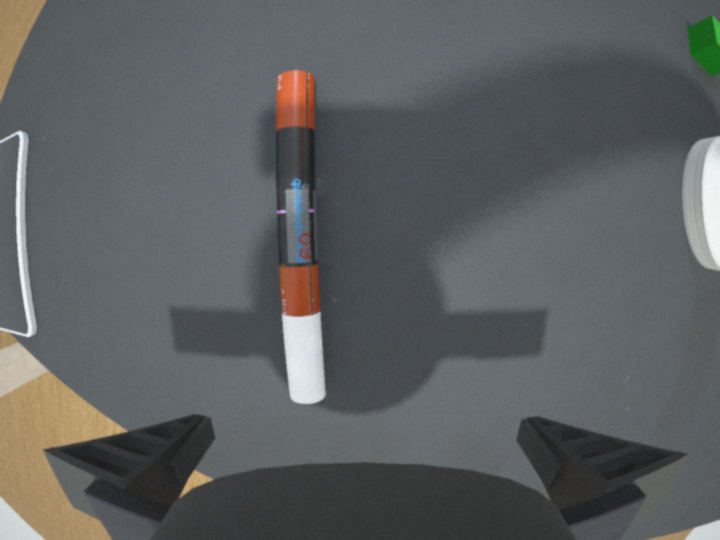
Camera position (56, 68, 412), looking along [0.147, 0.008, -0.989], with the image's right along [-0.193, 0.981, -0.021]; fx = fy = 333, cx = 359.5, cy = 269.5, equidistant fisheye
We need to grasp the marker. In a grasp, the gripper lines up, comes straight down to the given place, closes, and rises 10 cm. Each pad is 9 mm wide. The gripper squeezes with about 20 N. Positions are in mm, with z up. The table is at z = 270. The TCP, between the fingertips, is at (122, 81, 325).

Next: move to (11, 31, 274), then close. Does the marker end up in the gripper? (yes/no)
yes
